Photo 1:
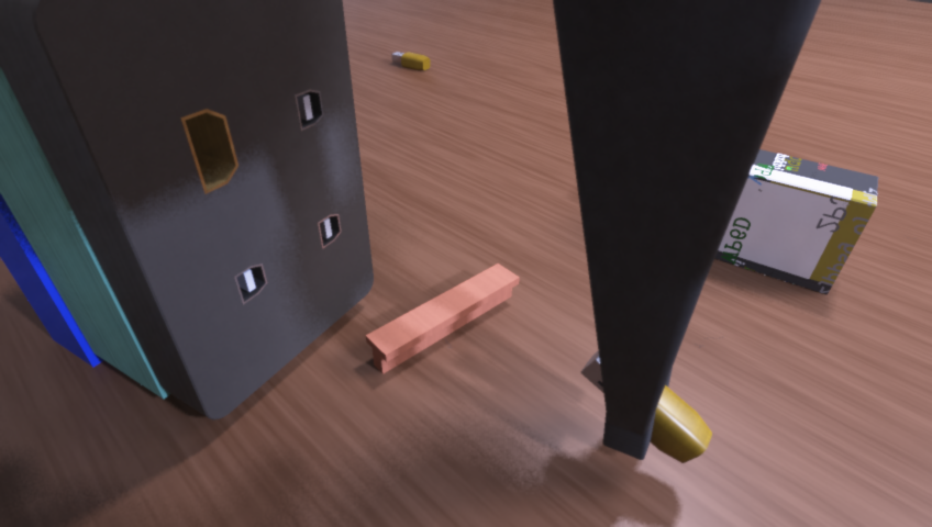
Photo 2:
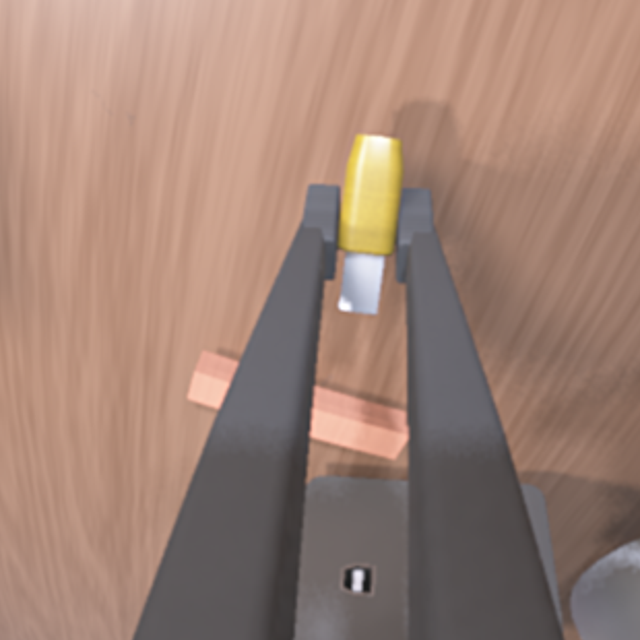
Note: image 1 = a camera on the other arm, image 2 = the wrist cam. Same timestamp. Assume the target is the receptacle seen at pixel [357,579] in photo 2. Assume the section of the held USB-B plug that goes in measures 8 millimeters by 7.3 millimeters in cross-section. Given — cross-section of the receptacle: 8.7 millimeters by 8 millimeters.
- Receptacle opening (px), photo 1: (330, 229)
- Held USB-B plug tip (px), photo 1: (593, 357)
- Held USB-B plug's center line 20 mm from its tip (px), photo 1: (652, 409)
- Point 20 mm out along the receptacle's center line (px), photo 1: (380, 248)
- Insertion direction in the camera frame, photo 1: [-0.86, -0.32, 0.40]
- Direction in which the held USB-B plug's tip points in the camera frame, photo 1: [-0.74, -0.65, 0.16]
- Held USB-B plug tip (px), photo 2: (357, 307)
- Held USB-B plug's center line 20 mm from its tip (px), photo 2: (370, 208)
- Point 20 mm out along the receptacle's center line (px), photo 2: (359, 543)
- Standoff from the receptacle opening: 88.3 mm
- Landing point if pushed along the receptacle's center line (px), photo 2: (350, 542)
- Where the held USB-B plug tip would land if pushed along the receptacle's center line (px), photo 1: (341, 256)
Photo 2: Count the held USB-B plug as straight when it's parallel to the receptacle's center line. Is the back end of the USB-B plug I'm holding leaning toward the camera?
No.
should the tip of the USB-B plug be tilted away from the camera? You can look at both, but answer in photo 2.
yes
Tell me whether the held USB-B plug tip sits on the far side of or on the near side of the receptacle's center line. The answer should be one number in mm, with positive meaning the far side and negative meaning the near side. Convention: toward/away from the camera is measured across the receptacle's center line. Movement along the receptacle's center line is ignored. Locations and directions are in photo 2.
12.4
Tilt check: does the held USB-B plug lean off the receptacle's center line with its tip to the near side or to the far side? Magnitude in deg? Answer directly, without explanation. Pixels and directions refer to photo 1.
14.9° to the near side
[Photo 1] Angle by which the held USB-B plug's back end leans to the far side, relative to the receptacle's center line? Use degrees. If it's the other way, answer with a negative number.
14.9
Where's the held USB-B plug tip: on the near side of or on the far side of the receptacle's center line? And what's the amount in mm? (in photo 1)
10.7 mm to the far side
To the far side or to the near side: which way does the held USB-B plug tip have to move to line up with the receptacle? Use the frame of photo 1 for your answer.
Near side
